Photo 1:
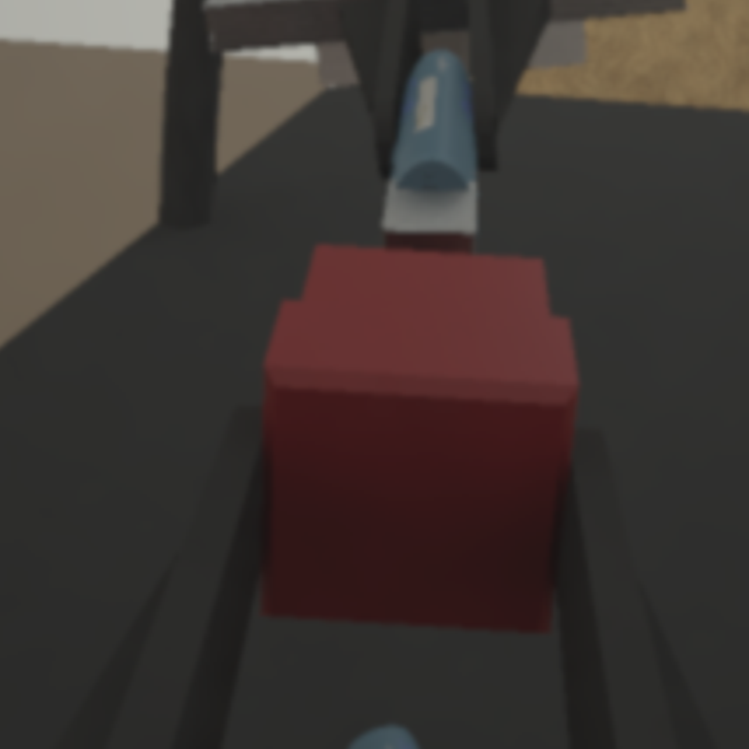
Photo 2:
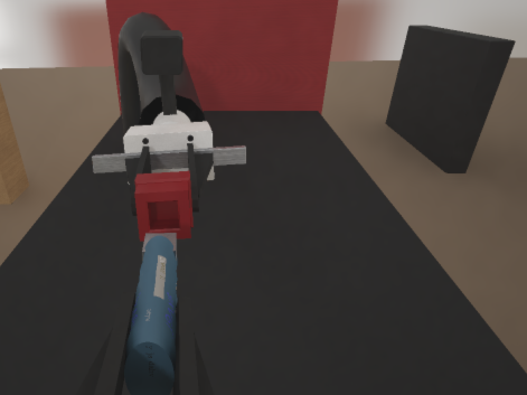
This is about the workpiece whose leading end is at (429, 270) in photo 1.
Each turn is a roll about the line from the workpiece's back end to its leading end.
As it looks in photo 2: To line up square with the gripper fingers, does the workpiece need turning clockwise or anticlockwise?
Clockwise
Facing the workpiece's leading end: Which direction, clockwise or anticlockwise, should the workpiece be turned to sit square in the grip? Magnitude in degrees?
Anticlockwise, 7°
